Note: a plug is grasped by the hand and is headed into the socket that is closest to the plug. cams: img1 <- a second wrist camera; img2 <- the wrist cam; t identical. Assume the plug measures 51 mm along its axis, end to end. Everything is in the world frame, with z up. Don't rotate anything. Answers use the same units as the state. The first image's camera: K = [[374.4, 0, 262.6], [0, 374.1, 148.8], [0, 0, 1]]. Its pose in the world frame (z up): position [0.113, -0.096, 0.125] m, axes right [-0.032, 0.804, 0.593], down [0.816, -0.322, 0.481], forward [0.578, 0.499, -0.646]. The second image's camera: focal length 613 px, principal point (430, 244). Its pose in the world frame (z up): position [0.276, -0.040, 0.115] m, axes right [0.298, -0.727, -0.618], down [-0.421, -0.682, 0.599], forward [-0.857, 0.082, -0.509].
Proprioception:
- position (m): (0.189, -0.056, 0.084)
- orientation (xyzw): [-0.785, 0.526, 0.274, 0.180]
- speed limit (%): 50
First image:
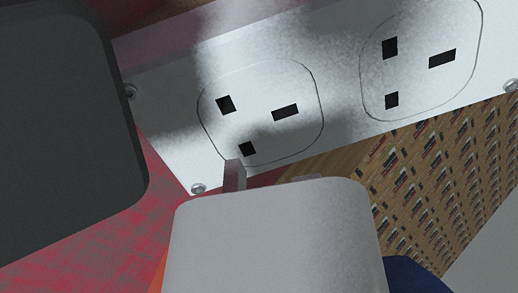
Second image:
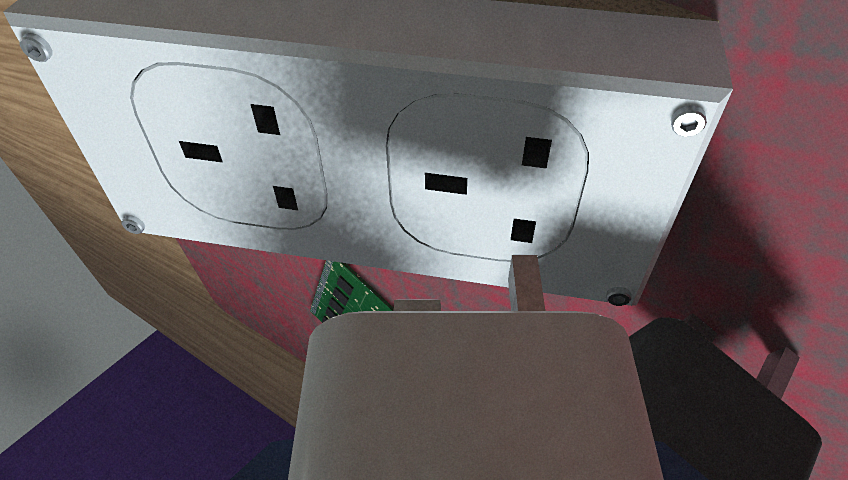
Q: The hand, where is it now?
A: (0.189, -0.056, 0.084)

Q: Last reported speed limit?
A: 50%
